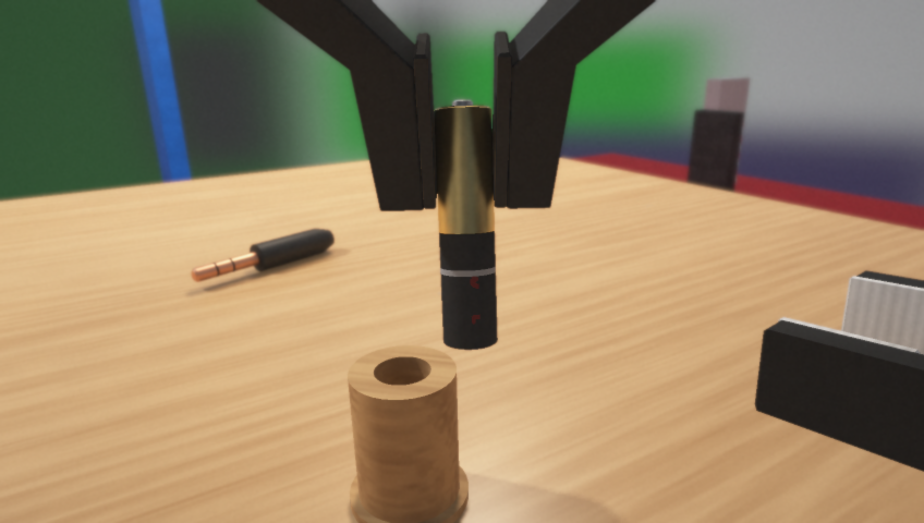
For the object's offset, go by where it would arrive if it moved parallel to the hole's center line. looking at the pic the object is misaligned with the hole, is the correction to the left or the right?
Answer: to the left
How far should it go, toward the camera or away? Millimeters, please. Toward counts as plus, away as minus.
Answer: -7 mm
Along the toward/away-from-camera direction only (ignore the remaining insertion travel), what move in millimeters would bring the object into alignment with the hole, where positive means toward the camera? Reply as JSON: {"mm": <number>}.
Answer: {"mm": -7}
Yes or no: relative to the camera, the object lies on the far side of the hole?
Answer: No
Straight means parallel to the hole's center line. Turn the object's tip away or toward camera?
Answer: away
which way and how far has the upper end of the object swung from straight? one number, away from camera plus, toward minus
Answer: +11°
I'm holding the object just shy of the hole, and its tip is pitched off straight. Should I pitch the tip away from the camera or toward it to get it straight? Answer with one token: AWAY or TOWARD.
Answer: AWAY
